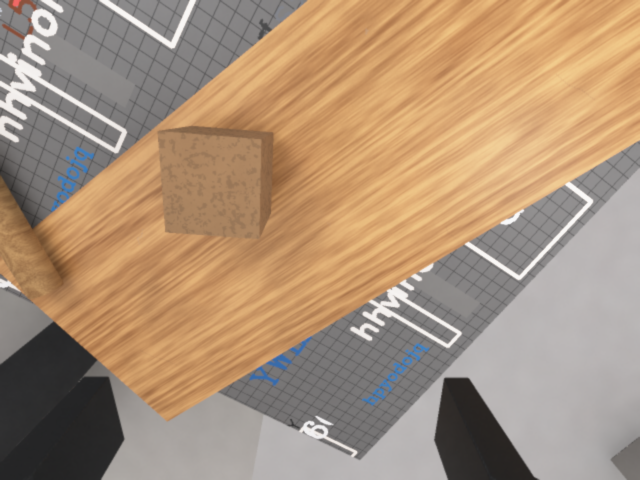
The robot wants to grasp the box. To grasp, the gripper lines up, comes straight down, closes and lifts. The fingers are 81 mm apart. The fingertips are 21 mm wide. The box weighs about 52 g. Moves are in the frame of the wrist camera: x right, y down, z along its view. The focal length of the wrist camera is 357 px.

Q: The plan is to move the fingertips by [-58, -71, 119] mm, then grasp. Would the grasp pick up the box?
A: No.

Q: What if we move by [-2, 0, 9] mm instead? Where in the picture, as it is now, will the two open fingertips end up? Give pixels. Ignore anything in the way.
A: [128, 394] and [421, 395]

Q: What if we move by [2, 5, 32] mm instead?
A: [176, 380] and [414, 381]

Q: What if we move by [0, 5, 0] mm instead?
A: [117, 428] and [438, 429]

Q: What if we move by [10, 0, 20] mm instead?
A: [186, 378] and [448, 379]

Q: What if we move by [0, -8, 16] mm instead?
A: [147, 357] and [421, 358]

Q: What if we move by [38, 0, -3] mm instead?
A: [265, 414] and [595, 415]

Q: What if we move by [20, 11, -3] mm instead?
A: [192, 461] and [524, 461]
